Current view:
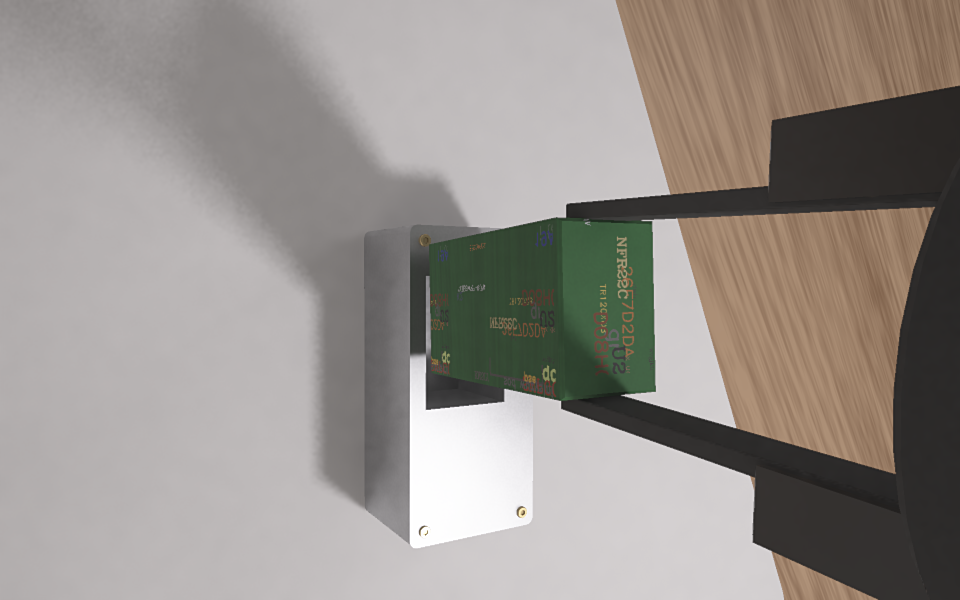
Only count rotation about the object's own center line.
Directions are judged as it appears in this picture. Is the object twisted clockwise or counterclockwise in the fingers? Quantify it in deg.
0°
